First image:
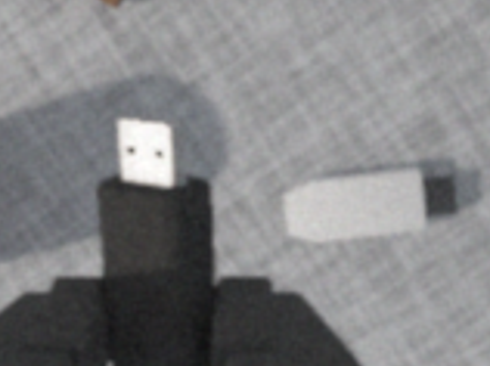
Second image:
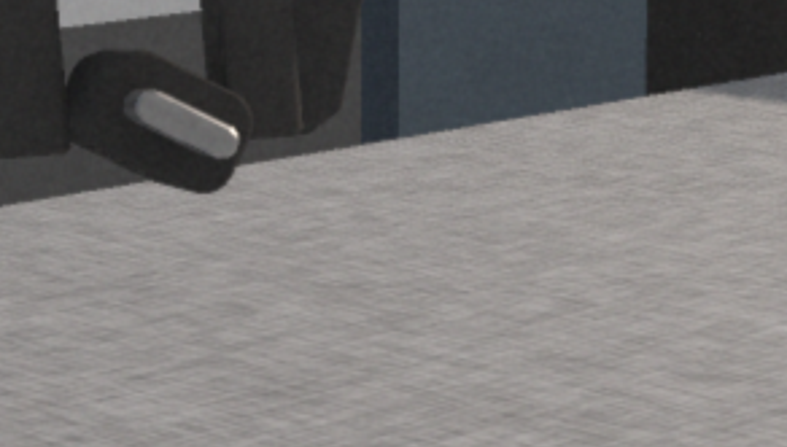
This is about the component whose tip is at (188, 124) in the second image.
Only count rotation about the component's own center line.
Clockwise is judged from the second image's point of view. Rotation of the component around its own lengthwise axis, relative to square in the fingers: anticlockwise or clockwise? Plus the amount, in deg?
clockwise, 30.2 deg
